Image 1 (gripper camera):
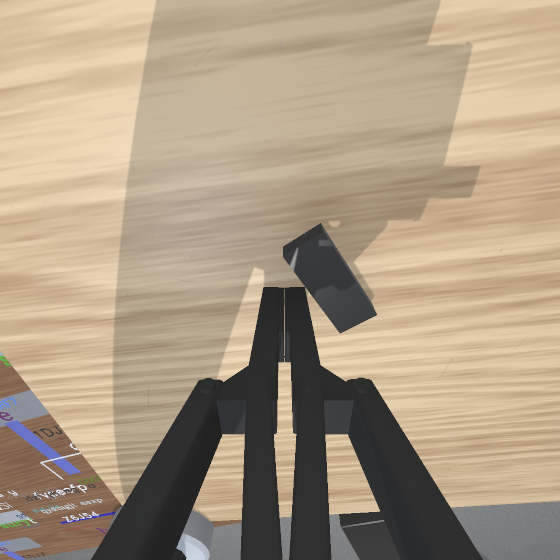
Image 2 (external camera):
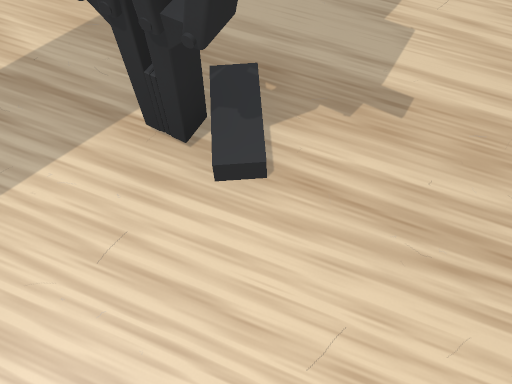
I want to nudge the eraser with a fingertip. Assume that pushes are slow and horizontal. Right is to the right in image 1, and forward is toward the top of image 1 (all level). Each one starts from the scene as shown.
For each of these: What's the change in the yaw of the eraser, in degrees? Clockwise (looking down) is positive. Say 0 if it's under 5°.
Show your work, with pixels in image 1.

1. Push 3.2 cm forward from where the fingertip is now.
Center of mass: [330, 281]
Path: [284, 300] to [283, 239]
Looking along the push, its line passes 2.2 cm left of the center of mass.
Pushing on the left turns it clockwise.
Answer: 20

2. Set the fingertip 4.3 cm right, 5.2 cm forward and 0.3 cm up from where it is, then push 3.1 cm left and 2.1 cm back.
Center of mass: [330, 281]
Path: [393, 193] to [312, 243]
Looking along the push, its line passes 2.2 cm right of the center of mass.
Pushing on the right turns it counterclockwise.
Answer: -30
